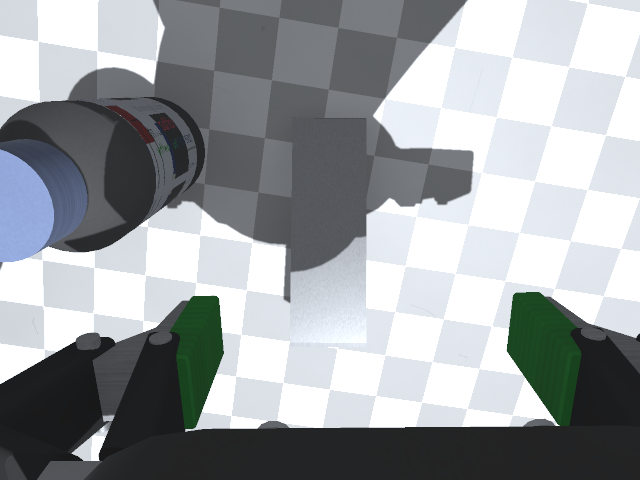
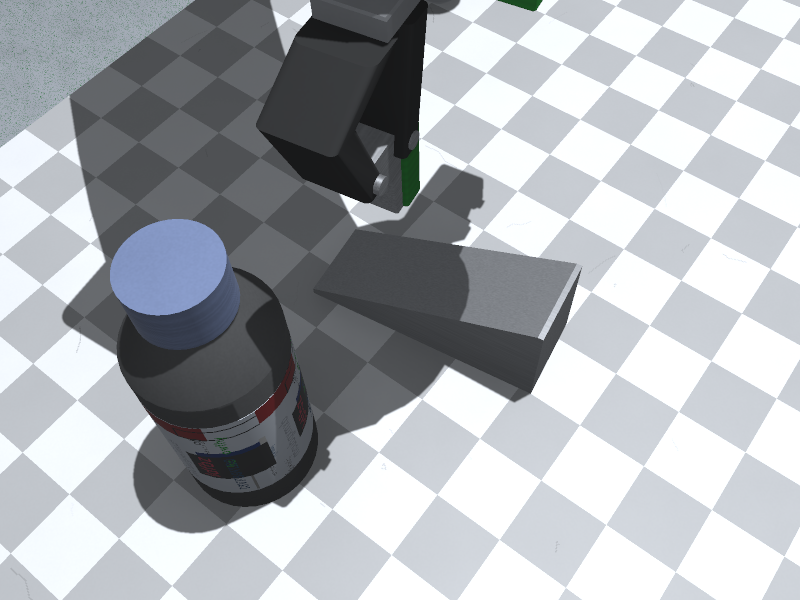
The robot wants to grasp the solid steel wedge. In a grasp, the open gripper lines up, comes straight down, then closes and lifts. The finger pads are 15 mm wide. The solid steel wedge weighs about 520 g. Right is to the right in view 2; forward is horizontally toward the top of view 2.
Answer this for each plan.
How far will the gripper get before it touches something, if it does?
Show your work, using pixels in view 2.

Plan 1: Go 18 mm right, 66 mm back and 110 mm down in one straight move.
Path of the gripper's tip: (453, 84) to (503, 450)
Height above the table: 109 mm to -1 mm
After 85 mm, a finger hits the solid steel wedge at (557, 263).
Answer: About 85 mm
